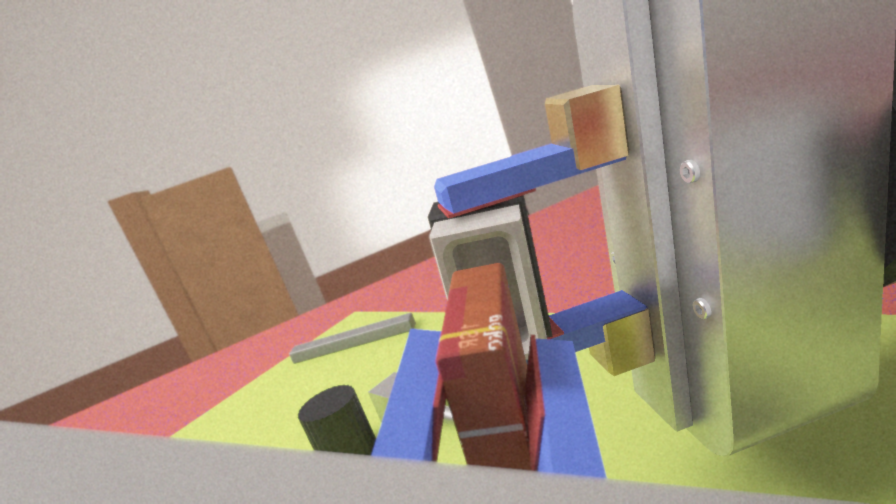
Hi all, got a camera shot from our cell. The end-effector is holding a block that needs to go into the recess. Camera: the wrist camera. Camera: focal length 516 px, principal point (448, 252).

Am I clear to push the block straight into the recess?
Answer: Yes. It's lined up and straight, so slide it straight in.
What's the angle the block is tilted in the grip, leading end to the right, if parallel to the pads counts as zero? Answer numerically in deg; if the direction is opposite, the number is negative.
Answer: 0
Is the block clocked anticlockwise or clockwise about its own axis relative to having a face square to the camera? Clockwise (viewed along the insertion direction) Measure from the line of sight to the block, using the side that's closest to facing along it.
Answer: Anticlockwise
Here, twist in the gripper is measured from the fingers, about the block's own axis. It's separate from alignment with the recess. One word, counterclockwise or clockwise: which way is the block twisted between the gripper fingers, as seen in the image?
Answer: counterclockwise
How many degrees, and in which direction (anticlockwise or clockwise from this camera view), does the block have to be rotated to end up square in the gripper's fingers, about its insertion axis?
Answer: 16°, clockwise
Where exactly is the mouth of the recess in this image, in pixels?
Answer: (491, 299)
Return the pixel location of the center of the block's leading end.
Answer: (490, 321)
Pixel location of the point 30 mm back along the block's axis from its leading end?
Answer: (488, 416)
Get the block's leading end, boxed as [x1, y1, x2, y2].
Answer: [451, 261, 527, 375]
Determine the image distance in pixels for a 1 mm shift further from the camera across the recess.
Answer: 3.9
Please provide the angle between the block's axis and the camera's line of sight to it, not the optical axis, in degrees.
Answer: 30°
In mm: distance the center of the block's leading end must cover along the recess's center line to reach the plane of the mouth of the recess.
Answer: 10 mm
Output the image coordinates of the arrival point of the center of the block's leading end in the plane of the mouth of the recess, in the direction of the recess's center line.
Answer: (491, 299)
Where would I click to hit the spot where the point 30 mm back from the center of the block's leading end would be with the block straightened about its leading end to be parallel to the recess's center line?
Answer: (487, 416)
